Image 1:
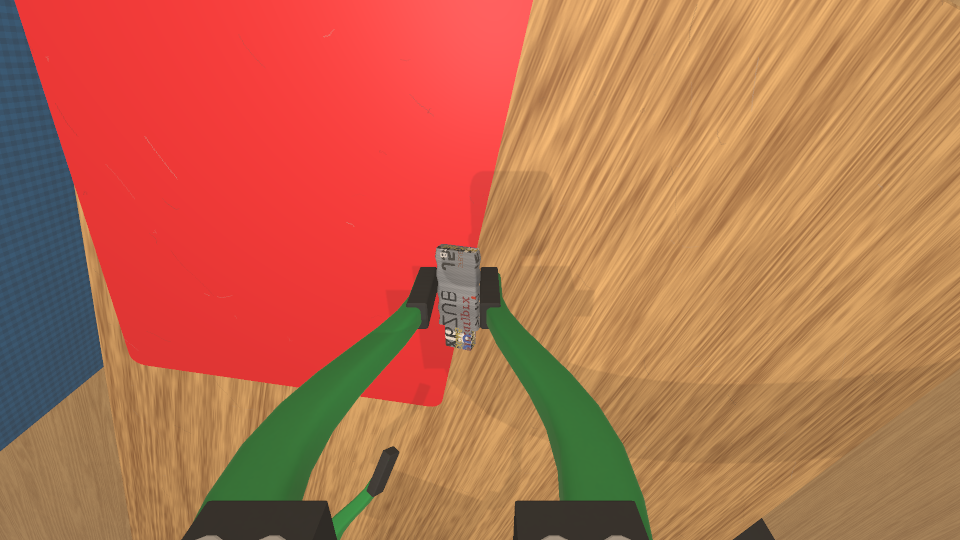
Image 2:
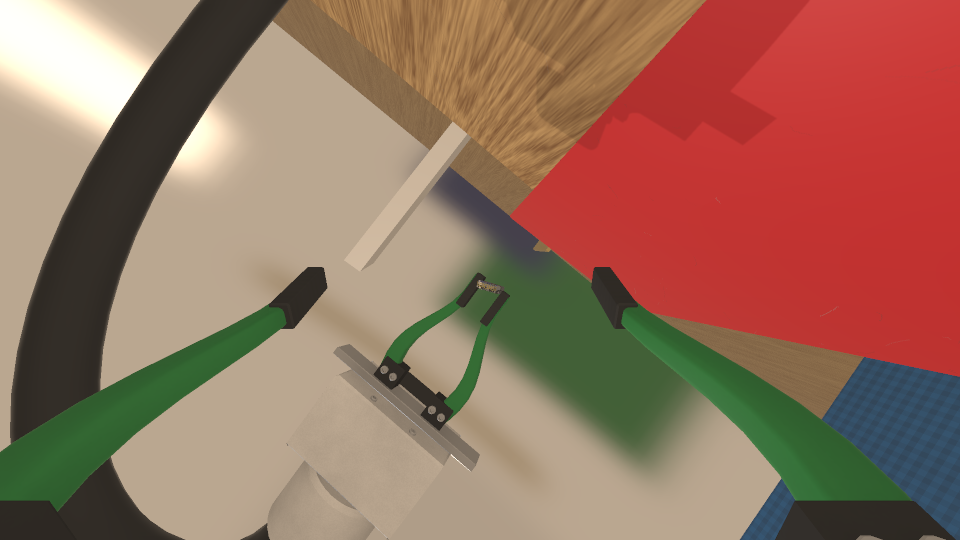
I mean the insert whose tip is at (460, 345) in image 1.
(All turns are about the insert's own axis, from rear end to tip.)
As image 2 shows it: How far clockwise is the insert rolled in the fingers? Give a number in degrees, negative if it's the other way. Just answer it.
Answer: -20
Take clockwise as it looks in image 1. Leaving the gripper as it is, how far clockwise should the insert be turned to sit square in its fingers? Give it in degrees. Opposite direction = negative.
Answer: -20
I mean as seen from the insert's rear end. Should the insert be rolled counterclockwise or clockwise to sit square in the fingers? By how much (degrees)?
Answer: counterclockwise, 20 degrees
